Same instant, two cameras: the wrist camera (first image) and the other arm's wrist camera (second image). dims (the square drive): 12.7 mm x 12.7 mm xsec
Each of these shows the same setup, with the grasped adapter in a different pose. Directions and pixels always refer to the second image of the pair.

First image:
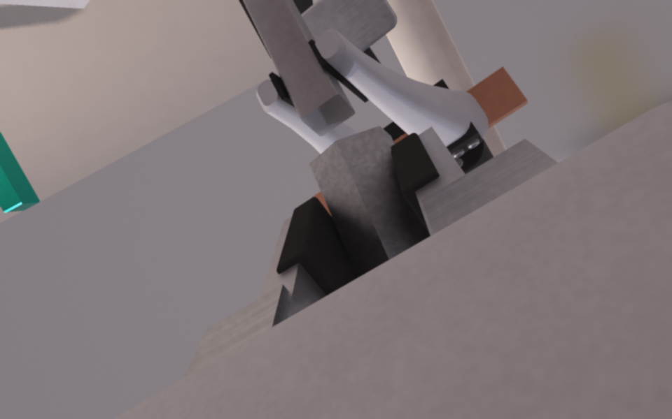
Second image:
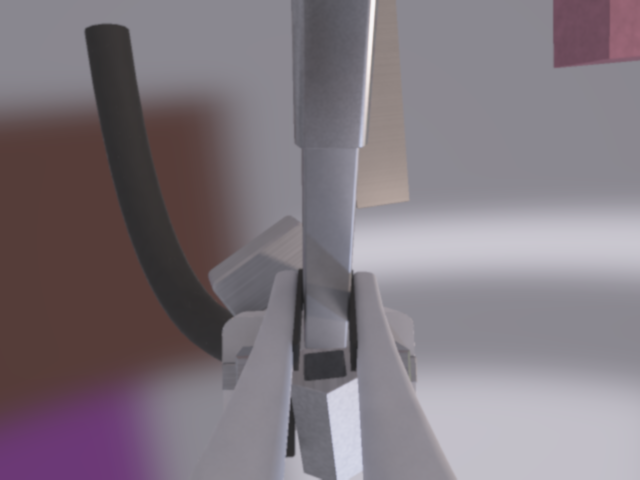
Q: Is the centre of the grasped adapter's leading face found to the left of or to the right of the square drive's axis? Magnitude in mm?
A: 0.2 mm right

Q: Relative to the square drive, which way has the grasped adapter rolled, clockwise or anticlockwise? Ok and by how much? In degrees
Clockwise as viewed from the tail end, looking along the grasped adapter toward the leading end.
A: 0°

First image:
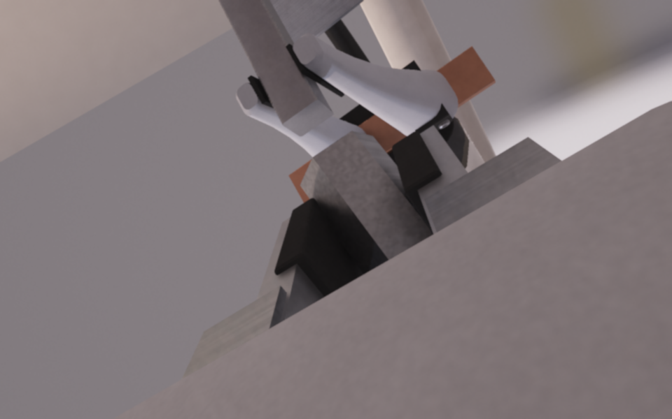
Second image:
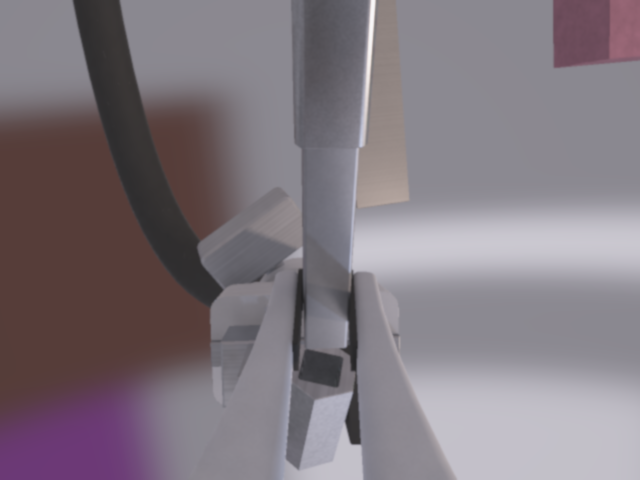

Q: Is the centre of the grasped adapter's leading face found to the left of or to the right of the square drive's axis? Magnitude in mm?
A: 0.8 mm left

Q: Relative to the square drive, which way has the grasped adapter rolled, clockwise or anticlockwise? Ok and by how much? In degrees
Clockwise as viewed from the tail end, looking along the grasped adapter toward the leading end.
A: 12° anticlockwise

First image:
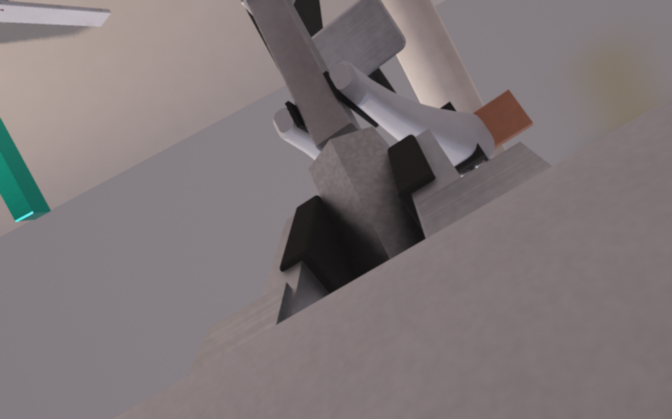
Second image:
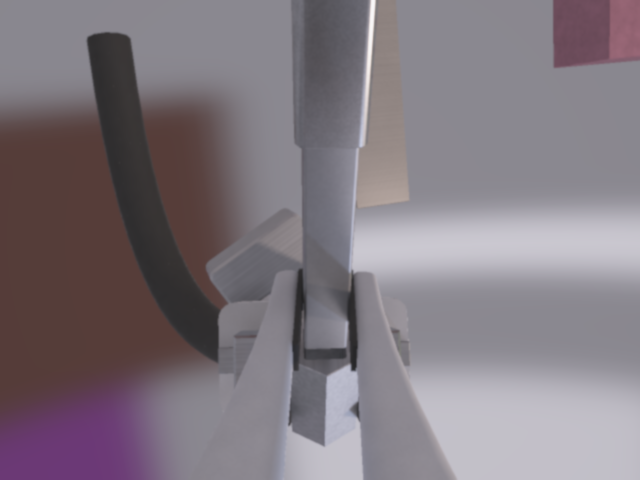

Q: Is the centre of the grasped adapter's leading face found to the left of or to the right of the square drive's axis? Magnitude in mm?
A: 0.0 mm

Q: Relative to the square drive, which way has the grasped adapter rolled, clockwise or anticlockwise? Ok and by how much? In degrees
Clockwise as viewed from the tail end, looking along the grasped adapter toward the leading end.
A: 0°
